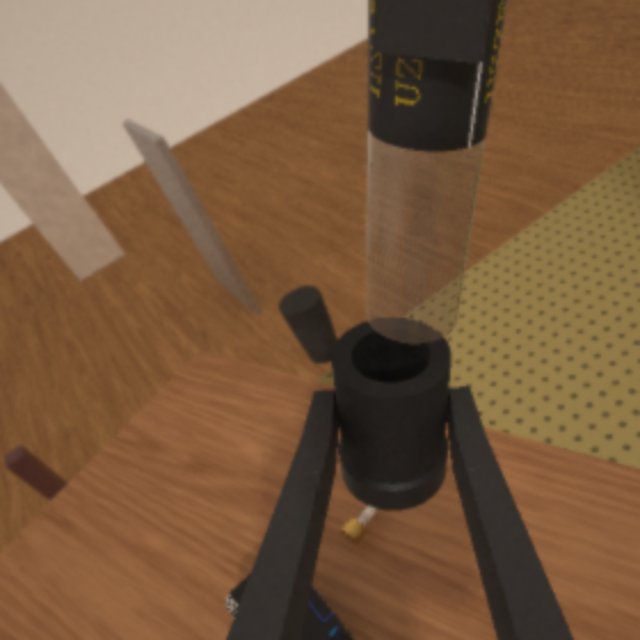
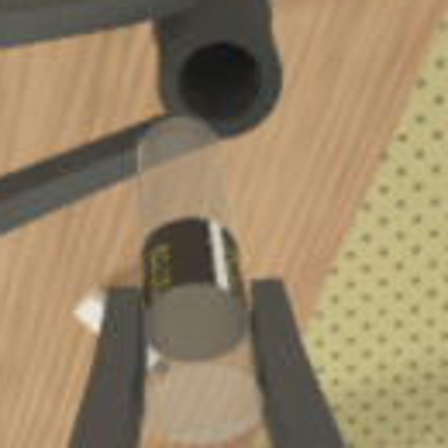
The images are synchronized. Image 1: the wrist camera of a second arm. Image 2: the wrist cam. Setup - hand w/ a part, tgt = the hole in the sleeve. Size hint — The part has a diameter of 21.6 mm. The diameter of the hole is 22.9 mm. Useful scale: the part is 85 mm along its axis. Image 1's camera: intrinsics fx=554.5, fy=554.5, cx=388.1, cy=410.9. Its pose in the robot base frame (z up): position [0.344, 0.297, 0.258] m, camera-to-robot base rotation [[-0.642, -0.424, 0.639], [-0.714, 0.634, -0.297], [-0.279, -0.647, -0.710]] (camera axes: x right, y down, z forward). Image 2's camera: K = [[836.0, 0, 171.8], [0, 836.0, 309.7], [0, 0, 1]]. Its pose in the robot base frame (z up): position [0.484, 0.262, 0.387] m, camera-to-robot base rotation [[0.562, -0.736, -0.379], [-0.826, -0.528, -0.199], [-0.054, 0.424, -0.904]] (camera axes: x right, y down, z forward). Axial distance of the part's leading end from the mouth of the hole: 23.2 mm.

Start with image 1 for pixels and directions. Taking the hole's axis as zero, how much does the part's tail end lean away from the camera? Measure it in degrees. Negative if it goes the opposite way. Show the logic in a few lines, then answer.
If it were straight, the part would be seen about 52° from end-on
It's seen about 53° from end-on
Its tail end leans 53 - 52 = 1° further from the camera, so its leading end points nearer to the camera
Answer: +1

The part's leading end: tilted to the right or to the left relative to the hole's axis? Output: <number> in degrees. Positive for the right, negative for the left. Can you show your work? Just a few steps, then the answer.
Leading end at [411, 317]
50 mm back along its center line: [430, 81]
If it were straight, that would be at [414, 83]
The difference has a component of 16.6 px to the right
At about 5.84 px/mm, that's 16.6 / 5.84 = 2.8 mm
Its tail end leans asin(2.8 / 50) = 3° that way, so its leading end points to the left
Answer: -3

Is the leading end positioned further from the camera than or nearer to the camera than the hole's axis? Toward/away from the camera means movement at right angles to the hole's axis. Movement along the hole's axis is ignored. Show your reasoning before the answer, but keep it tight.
Image 1: leading end at [411, 317], hole at [391, 354]
Image 2: leading end at [179, 153], hole at [219, 83]
Let g be the gap along the axis, d the offset away from image 1's camera, and s the offset to the right in image 1
s ≈ 5.4 mm
In image 1 it looks 8.6 mm out along the axis: 0.75 g + 0.66 d - 0.02 s = 8.6
In image 2 it looks -12.5 mm across the axis (right is positive): 1.0 d + 0.08 s = -12.5
Solving: g = 23.0 mm, d = -12.9 mm
Answer: nearer
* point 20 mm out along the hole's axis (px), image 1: [389, 296]
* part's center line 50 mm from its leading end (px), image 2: [191, 280]
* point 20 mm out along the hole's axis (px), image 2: [224, 117]
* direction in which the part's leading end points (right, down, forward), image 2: [-0.05, -0.67, 0.74]
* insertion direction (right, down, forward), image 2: [-0.01, -0.64, 0.77]
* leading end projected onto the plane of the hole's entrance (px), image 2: [177, 111]
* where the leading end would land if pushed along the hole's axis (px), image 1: [410, 386]

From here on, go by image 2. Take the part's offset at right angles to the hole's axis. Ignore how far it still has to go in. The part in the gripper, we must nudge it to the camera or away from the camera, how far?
To the camera, 7.1 mm.
